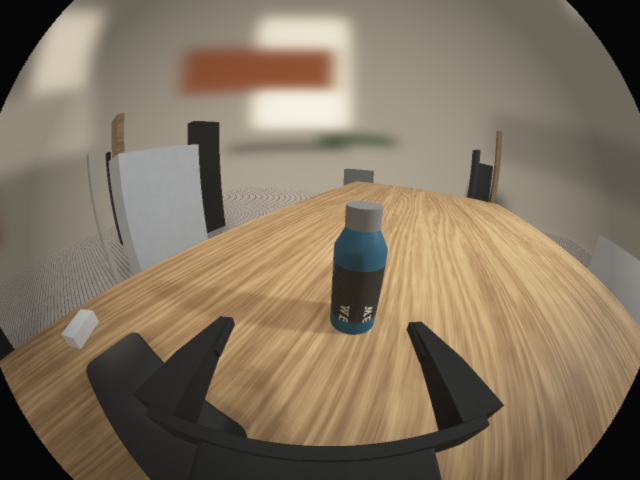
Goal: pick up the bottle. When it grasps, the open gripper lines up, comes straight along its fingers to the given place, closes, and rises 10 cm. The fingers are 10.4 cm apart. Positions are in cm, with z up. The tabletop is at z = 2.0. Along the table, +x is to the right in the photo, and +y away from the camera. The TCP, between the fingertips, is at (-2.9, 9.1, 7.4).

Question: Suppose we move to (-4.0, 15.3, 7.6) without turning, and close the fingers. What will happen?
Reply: A finger hits the bottle on the way in.

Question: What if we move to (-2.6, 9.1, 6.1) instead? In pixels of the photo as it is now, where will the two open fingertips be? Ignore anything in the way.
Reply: (242, 335) and (406, 339)

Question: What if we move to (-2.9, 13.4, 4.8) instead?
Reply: (256, 309) and (383, 312)

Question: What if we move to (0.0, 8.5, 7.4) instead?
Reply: (280, 332) and (451, 326)

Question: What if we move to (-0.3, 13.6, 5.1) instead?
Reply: (288, 306) and (412, 306)

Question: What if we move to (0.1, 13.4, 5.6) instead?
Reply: (292, 303) and (418, 302)
